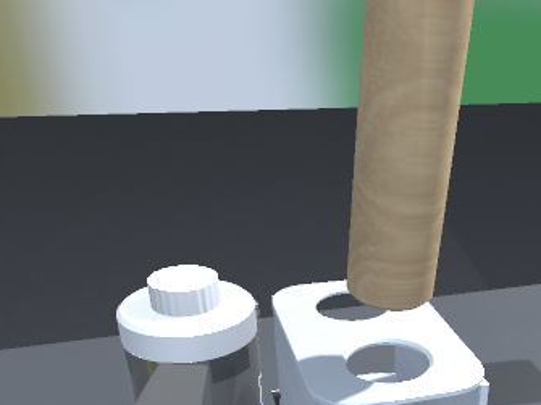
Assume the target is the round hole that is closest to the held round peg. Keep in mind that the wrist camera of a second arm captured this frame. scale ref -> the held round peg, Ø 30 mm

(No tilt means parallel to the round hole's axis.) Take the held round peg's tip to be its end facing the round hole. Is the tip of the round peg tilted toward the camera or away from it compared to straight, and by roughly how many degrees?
Away from the camera, 3.1°
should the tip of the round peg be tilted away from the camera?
no
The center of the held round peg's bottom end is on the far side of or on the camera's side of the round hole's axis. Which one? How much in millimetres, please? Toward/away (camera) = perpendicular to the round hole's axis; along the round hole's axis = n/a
Far side, 1.6 mm
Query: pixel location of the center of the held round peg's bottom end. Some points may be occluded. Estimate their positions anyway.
(389, 293)
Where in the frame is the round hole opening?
(387, 359)
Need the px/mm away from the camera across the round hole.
1.3
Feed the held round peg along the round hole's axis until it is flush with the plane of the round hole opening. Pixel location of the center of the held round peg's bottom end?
(388, 357)
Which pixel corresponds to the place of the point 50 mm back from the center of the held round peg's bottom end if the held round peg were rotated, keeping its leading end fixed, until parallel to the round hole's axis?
(392, 143)
